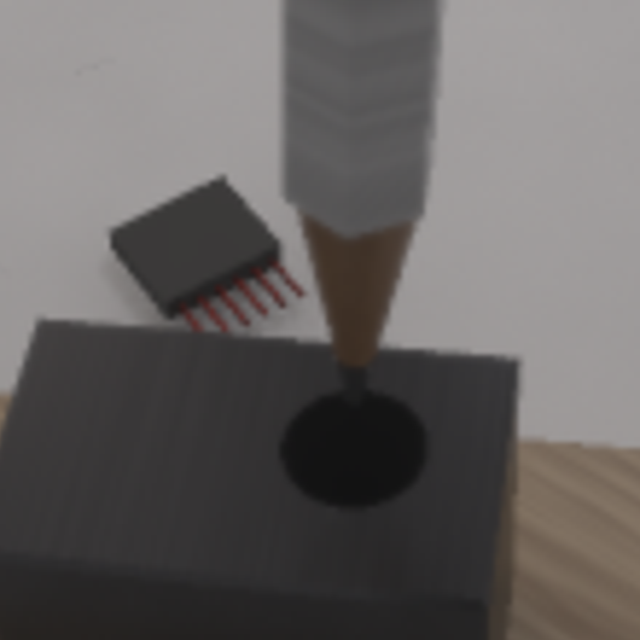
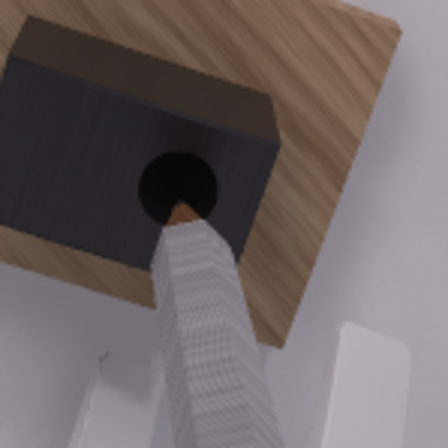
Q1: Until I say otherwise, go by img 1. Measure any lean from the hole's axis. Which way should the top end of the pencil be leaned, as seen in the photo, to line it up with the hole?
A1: Left

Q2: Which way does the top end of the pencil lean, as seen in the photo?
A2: Right
